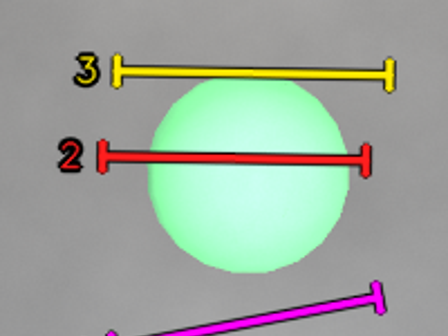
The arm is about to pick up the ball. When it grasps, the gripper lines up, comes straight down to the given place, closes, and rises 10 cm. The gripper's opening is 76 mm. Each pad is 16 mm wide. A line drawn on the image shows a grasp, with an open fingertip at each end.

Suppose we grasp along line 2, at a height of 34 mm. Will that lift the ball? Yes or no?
Yes
